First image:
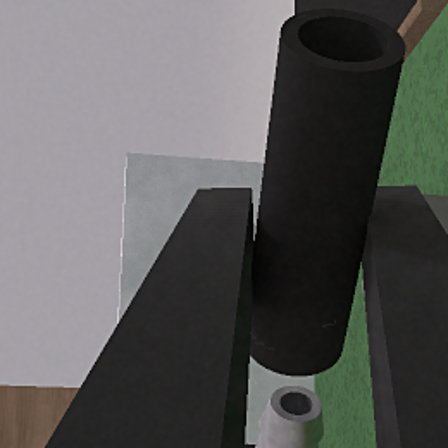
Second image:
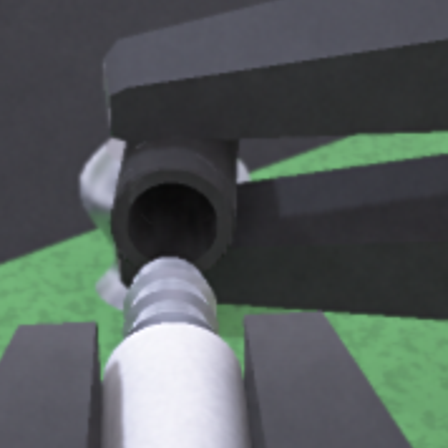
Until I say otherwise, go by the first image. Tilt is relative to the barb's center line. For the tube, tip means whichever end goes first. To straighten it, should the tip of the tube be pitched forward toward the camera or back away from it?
The tip should be pitched forward toward the camera.
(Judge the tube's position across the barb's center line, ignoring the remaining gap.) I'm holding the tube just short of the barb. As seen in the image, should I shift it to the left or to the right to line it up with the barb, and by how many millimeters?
To the right, 1.7 mm
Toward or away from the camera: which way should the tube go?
Away from the camera
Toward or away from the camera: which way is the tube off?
Toward the camera
